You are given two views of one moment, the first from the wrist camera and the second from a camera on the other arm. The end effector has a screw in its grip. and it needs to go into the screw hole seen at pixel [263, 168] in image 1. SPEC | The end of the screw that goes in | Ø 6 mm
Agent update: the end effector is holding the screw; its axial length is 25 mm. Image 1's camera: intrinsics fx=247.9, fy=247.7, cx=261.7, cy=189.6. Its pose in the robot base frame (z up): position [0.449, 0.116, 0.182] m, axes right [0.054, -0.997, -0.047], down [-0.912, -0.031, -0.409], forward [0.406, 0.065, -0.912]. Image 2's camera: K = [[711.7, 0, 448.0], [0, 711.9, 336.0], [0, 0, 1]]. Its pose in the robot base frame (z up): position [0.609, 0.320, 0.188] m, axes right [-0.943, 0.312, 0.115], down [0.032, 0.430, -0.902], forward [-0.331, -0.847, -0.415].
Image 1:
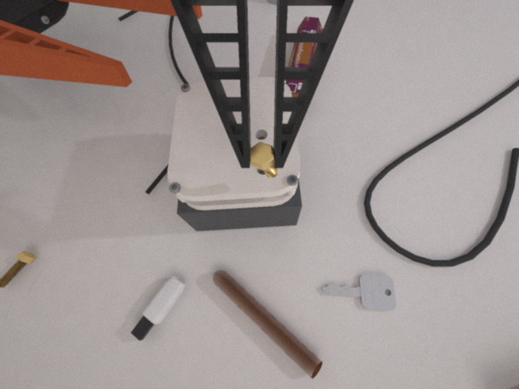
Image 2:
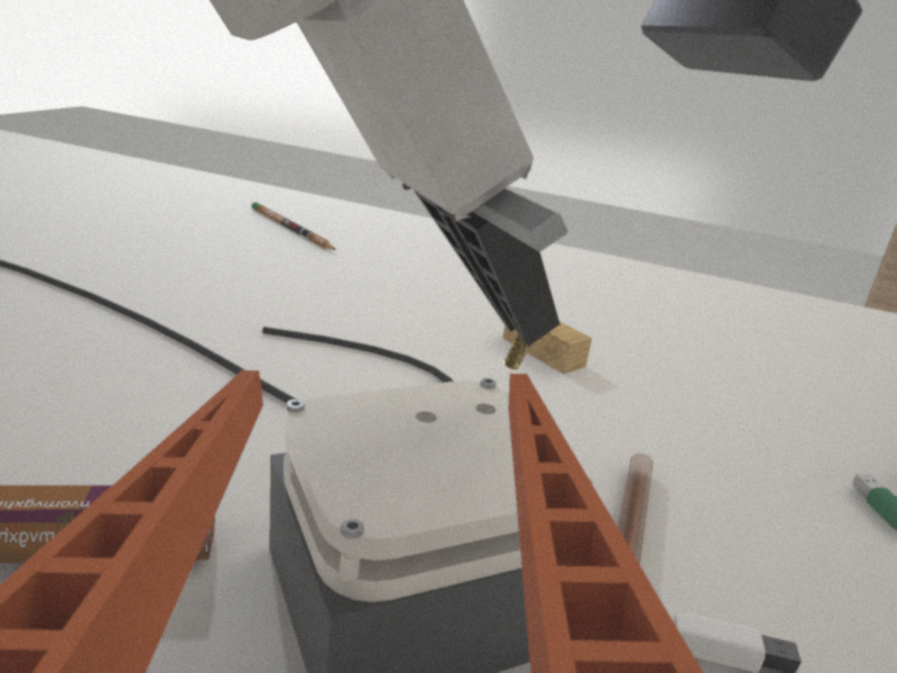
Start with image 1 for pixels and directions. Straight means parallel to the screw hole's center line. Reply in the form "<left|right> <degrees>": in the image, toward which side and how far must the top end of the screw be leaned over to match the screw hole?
right 10

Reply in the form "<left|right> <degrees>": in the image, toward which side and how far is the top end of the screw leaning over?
left 10
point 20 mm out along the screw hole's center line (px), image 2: [494, 357]
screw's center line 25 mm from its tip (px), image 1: [260, 154]
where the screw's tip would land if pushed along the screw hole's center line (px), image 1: [272, 184]
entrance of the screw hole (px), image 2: [485, 408]

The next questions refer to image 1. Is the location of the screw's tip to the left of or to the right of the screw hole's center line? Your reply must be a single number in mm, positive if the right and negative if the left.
4.4

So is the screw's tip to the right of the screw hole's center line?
yes
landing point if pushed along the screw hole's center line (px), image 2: [505, 399]
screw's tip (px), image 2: [510, 365]

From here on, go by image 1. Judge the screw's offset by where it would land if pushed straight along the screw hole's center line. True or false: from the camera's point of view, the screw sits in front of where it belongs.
True

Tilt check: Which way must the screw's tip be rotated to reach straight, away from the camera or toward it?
The tip must be rotated 11° toward the camera.
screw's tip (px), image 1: [271, 172]
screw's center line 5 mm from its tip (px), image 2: [516, 354]

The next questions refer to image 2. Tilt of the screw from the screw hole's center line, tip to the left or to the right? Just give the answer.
left

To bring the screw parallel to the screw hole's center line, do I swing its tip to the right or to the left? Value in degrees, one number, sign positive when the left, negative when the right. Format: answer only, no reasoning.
-15
